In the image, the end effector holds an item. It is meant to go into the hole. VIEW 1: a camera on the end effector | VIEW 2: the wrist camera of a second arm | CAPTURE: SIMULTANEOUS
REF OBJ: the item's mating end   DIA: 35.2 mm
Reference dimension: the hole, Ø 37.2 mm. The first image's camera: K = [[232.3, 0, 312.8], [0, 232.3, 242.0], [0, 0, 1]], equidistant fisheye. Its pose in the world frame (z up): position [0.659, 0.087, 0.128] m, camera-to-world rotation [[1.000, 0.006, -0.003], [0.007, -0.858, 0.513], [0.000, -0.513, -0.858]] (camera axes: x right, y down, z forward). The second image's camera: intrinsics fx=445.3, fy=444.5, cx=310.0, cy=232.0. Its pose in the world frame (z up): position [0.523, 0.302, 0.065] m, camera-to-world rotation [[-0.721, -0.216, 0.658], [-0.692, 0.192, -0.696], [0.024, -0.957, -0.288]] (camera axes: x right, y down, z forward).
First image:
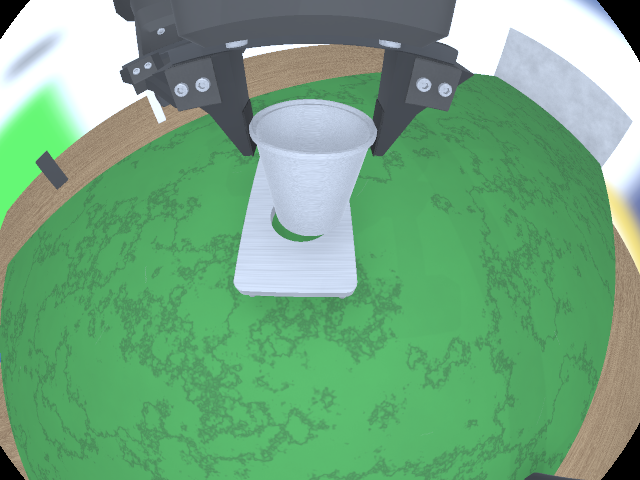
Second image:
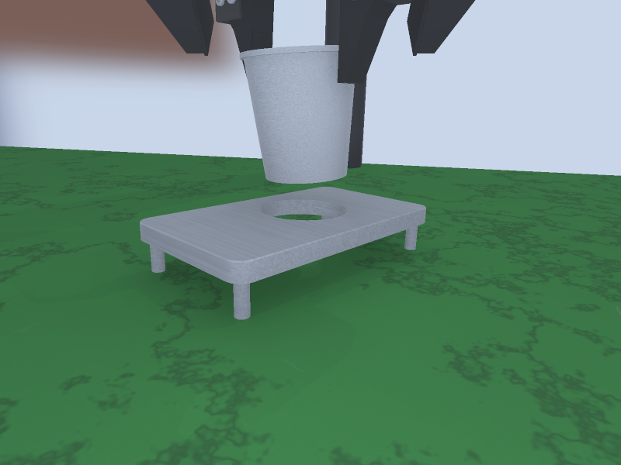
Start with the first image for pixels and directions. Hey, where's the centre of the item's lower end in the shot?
(309, 209)
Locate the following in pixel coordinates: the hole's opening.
(301, 214)
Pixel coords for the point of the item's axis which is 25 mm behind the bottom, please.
(311, 171)
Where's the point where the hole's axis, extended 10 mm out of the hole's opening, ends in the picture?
(301, 203)
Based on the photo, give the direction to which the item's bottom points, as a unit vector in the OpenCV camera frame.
[-0.04, 0.57, 0.82]
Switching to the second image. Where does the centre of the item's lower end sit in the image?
(306, 175)
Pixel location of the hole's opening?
(303, 208)
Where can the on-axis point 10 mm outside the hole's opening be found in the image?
(303, 185)
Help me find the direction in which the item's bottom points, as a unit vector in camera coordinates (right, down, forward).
[0.05, 0.95, 0.31]
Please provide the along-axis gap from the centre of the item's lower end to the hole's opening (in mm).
13
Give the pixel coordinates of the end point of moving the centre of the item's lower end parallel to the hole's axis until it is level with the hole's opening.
(305, 204)
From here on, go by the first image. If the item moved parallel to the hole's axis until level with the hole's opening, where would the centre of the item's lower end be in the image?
(310, 223)
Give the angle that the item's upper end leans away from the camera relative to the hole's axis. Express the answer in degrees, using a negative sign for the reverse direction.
4
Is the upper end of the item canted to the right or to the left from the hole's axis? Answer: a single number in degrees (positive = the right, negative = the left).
2
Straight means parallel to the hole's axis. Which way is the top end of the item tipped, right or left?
It's tipped right.
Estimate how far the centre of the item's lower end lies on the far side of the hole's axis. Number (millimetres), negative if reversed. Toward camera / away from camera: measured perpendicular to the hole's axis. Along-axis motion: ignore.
-7
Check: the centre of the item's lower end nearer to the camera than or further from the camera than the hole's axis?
nearer
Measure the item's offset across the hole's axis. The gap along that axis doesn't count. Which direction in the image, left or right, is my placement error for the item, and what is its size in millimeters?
Right, 5 mm
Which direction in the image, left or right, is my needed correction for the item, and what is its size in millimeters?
Left, 5 mm
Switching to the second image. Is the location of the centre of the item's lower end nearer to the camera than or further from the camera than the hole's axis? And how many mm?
8 mm further
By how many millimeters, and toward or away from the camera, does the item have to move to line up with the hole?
8 mm toward the camera.
